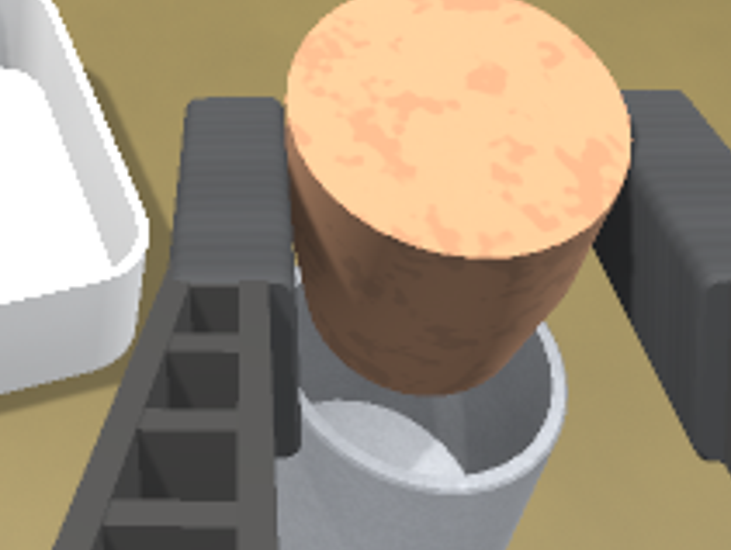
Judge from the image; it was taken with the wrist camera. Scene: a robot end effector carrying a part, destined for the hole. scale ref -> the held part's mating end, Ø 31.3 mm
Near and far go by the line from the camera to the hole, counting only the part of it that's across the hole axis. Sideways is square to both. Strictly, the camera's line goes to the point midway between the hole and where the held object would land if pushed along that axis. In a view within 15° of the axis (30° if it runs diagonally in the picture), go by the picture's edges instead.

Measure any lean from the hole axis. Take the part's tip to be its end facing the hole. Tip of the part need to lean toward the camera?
Yes
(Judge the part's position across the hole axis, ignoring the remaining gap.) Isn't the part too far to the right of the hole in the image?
No
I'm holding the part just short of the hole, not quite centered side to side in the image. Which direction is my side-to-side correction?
Rightward.
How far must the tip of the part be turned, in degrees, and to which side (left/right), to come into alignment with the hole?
2 degrees, left
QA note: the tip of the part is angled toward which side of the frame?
Right
